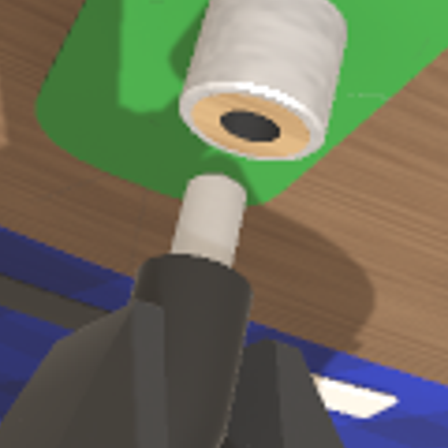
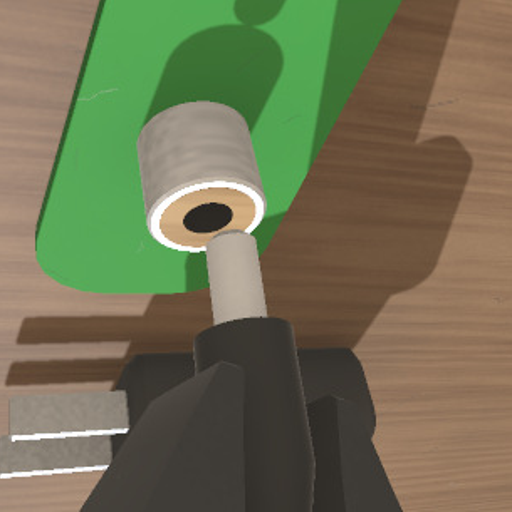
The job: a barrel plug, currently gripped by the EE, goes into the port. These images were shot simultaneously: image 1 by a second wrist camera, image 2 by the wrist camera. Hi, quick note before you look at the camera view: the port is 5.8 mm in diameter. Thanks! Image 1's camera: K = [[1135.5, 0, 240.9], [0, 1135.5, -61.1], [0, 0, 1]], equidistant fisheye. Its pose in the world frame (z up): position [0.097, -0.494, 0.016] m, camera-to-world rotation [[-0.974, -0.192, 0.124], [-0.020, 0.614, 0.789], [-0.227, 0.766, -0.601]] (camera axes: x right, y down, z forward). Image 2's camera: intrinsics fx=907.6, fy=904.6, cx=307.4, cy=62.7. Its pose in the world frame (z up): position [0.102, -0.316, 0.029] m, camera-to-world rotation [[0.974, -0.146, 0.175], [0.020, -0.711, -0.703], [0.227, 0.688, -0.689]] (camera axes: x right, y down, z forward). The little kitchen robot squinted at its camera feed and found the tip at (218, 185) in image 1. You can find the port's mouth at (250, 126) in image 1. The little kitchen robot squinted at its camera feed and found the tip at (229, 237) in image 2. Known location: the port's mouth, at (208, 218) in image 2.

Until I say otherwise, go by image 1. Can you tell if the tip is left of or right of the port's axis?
Left
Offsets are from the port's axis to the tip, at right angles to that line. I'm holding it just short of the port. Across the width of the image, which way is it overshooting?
To the left.
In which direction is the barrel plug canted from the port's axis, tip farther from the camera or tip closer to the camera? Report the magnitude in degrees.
Farther, 10.2 degrees
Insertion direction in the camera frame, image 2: [-0.23, -0.69, 0.69]
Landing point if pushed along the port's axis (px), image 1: (231, 137)
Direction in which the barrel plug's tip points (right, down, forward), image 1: [0.17, -0.66, 0.73]
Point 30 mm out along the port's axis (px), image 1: (166, 438)
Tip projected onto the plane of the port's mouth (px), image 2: (222, 199)
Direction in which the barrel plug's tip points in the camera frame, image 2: [-0.17, -0.81, 0.56]
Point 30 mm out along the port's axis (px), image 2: (257, 480)
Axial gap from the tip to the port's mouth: 5.2 mm
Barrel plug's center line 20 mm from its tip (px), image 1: (173, 376)
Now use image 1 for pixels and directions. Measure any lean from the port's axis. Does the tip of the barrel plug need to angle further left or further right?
Further right
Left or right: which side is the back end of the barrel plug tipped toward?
Right
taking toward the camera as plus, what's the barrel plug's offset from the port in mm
-3.2 mm
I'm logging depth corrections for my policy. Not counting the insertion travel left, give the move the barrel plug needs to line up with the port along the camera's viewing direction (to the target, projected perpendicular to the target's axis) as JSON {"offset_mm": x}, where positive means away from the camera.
{"offset_mm": -3.2}
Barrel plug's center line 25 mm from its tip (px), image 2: (262, 482)
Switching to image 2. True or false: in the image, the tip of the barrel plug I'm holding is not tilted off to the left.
True
